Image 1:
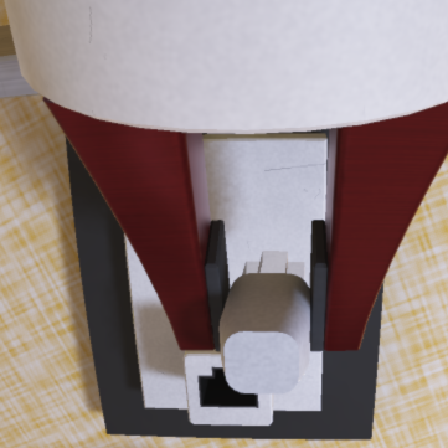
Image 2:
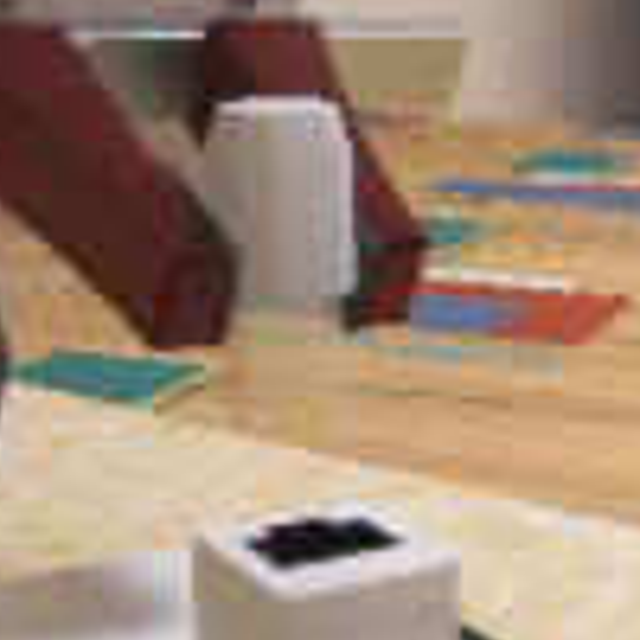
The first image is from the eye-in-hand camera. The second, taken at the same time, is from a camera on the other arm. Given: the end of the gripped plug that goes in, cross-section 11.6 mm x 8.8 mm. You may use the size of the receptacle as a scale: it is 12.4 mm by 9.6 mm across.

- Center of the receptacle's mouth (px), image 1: (228, 391)
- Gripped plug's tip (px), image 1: (275, 276)
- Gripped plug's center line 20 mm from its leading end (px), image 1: (268, 319)
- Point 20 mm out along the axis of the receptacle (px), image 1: (218, 445)
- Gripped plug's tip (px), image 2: (283, 424)
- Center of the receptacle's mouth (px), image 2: (323, 543)
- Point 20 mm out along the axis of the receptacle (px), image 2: (322, 334)
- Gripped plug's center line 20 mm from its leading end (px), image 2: (278, 246)
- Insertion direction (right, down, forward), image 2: [-0.03, 0.96, 0.28]
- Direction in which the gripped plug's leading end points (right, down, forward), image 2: [-0.01, 0.96, 0.29]
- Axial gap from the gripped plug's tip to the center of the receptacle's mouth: 2 mm
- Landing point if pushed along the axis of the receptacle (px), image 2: (283, 445)
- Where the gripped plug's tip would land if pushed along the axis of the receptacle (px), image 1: (275, 272)
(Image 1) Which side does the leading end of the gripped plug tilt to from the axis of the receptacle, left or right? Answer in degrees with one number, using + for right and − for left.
+1
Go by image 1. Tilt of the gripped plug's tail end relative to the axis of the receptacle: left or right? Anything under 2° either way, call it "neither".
neither
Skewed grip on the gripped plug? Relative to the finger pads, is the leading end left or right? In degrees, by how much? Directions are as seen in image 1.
Right, 2°
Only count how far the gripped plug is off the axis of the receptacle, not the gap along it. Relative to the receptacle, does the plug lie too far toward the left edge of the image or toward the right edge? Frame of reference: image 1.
It lies too far toward the right edge.
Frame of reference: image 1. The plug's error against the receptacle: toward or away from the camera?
Toward
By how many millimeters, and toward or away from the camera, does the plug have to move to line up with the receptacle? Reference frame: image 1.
30 mm away from the camera.
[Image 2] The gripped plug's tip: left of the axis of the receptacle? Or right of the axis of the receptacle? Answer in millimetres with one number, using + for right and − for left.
-4
